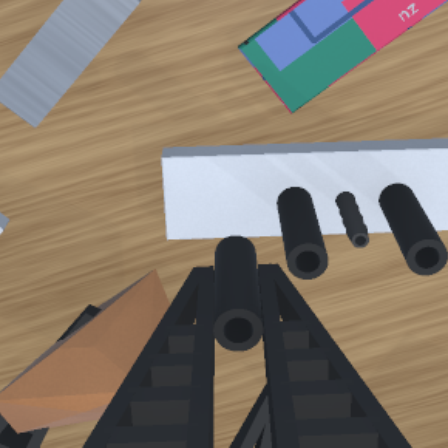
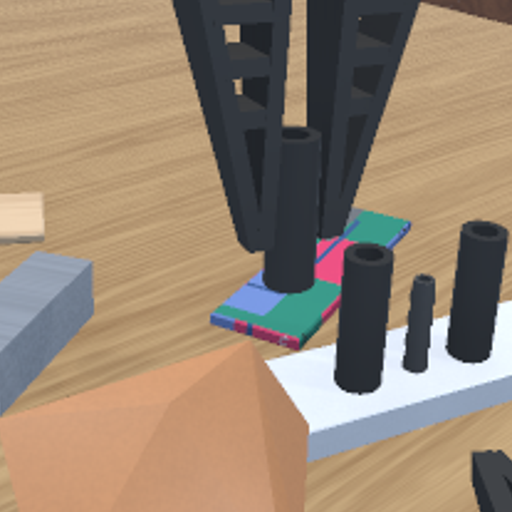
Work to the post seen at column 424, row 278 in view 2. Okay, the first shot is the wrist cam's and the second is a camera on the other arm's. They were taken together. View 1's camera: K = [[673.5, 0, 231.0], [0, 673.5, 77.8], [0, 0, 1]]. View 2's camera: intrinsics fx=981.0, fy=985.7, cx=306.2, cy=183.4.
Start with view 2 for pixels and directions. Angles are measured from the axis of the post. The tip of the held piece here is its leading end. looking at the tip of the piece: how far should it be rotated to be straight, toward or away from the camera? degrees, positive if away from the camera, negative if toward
+2°
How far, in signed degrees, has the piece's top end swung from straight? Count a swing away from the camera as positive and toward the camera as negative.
+2°
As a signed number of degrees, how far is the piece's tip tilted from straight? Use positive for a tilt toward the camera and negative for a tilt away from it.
+2°
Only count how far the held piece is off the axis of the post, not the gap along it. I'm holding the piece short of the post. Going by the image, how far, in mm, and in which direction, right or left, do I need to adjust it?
28 mm, right
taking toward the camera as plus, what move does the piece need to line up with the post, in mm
-18 mm
